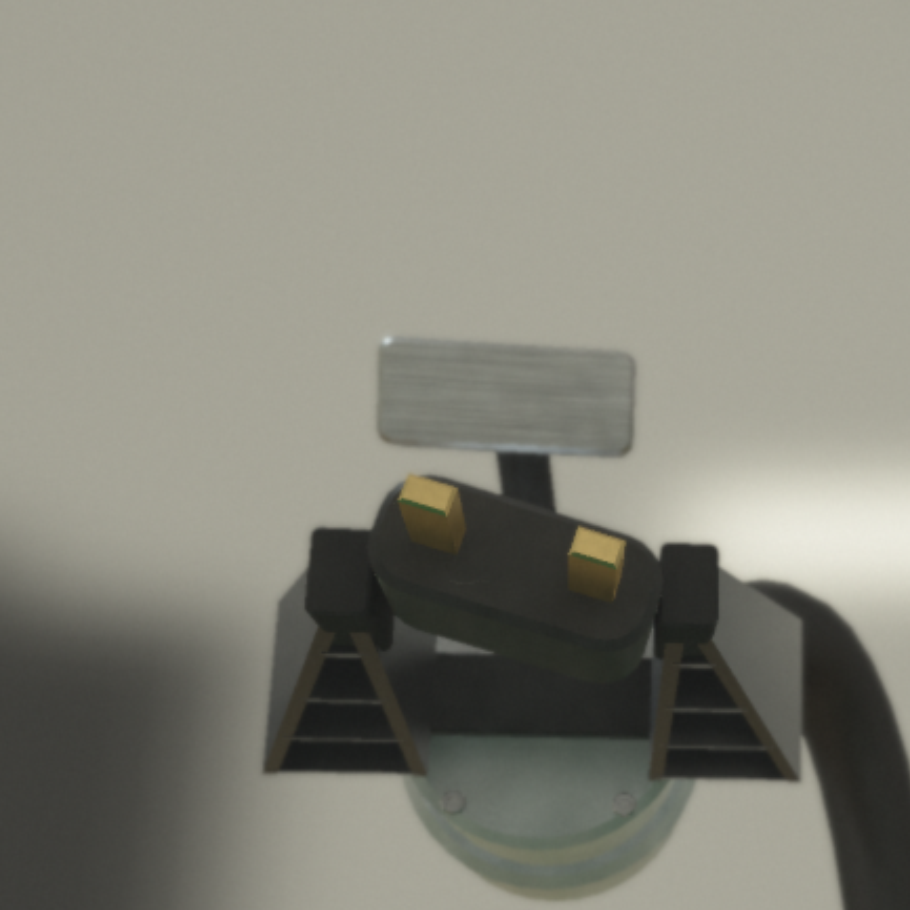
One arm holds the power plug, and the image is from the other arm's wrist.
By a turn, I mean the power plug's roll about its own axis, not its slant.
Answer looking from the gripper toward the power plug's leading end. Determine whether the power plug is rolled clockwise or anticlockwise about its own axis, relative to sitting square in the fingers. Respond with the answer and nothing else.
Anticlockwise

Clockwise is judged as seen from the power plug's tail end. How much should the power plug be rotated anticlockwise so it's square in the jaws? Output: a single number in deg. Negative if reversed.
-15

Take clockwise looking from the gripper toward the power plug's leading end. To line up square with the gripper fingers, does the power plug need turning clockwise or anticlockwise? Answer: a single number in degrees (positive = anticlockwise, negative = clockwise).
-15
